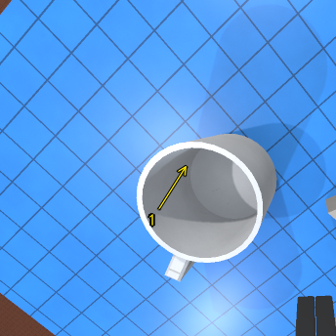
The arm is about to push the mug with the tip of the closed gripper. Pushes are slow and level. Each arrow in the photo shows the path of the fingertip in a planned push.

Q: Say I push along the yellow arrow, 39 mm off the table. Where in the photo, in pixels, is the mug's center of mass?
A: (218, 194)

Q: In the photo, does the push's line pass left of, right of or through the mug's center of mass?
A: Left of it

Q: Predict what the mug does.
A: It slides, and turns clockwise by about 35° (seen from above).
